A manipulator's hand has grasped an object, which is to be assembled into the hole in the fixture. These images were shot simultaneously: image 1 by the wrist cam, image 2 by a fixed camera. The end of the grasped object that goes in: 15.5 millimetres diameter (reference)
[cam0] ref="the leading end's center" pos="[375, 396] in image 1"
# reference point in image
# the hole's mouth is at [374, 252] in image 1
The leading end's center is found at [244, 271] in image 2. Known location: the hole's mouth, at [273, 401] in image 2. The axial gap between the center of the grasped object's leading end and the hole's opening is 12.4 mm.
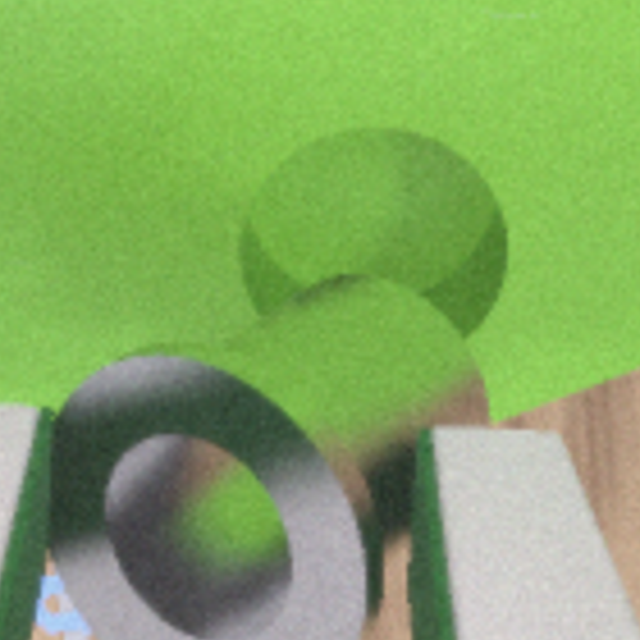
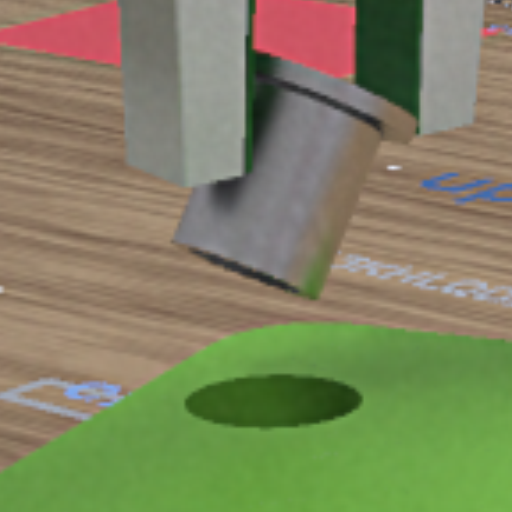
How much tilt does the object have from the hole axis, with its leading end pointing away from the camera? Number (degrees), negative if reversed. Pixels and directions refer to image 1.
3
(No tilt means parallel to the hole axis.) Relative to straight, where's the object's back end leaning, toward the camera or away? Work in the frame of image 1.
It's leaning toward the camera.
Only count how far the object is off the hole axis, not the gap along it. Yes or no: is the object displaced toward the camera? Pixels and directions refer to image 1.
No
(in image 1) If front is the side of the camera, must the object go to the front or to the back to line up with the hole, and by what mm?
To the front, 3.8 mm.
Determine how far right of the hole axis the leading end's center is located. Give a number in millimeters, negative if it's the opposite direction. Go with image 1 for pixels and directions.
-0.4
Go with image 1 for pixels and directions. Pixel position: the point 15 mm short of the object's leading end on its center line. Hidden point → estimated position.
[243, 502]
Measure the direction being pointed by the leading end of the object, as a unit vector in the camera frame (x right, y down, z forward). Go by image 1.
[0.48, -0.20, 0.85]
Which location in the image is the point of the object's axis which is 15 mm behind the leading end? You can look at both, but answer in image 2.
[301, 129]
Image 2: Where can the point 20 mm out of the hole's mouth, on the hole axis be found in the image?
[267, 203]
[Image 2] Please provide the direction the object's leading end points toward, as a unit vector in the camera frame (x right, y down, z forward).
[-0.37, 0.92, -0.13]
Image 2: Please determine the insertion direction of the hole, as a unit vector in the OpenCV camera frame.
[0.03, 0.98, 0.22]
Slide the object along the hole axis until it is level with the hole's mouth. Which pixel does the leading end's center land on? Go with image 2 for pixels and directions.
[248, 392]
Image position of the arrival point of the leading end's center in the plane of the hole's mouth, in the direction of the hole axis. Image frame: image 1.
[371, 306]
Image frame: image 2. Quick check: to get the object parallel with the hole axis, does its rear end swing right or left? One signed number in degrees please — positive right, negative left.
-23
